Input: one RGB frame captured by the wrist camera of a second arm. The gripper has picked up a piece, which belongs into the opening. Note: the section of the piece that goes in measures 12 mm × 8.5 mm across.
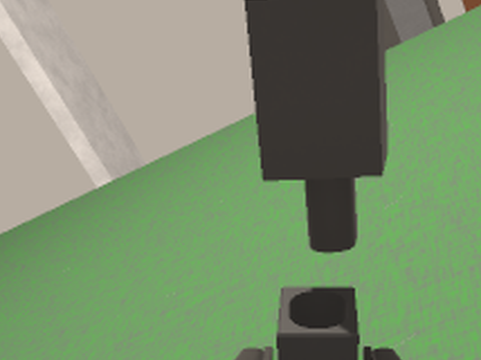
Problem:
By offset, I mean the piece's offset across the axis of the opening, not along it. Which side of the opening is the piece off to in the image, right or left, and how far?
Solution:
Right, 3 mm

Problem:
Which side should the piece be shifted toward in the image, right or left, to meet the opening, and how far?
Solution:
Left, 3 mm

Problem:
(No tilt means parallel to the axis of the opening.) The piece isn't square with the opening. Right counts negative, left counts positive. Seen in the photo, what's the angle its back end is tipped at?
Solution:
4°

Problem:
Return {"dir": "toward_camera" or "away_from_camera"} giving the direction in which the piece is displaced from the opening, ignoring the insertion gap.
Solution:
{"dir": "away_from_camera"}

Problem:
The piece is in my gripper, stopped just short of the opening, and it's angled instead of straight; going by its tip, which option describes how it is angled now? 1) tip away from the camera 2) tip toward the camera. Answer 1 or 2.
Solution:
2
